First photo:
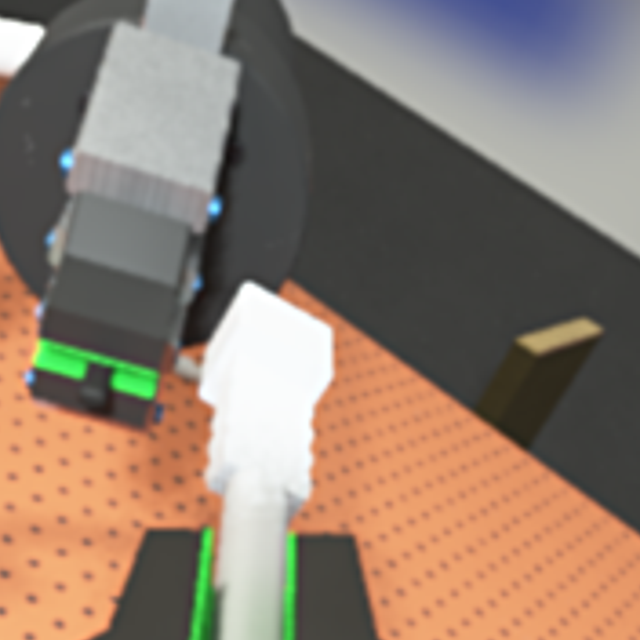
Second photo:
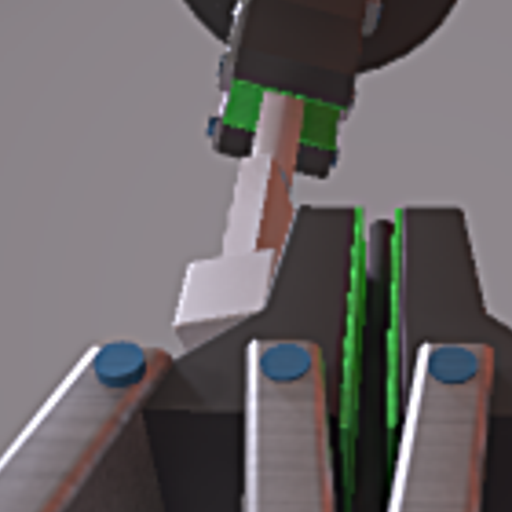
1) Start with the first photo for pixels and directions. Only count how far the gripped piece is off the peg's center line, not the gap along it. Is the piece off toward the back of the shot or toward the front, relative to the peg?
Toward the front
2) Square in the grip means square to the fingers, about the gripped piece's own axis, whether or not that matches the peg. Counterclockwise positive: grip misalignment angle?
-29°
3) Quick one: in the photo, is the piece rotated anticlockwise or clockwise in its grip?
It's rotated clockwise in its grip.
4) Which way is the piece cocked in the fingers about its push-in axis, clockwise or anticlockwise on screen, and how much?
clockwise, 29°
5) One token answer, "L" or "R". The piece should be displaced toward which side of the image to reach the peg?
L
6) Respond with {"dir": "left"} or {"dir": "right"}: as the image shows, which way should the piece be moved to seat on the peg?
{"dir": "left"}
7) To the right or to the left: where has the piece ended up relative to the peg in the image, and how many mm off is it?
To the right, 26.7 mm
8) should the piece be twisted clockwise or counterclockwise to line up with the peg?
counterclockwise
